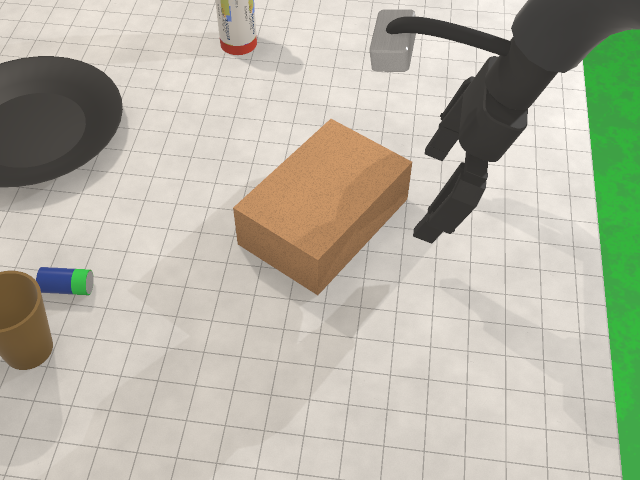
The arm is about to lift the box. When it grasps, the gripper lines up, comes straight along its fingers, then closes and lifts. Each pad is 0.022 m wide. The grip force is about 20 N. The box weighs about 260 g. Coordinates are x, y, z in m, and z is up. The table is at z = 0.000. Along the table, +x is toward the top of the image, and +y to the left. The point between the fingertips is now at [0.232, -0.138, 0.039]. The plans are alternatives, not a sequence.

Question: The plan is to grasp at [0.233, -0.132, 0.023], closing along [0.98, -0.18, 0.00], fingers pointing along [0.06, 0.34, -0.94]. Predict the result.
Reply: The fingers miss it, and close on air.

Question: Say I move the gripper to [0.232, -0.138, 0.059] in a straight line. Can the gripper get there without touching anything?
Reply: Yes

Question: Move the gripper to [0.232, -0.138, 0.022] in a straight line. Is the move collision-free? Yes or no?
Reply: Yes

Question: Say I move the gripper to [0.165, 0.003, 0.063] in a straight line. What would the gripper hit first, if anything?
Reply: The box

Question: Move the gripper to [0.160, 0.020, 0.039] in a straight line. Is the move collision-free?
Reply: No

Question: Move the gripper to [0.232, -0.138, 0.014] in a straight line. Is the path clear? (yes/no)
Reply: yes
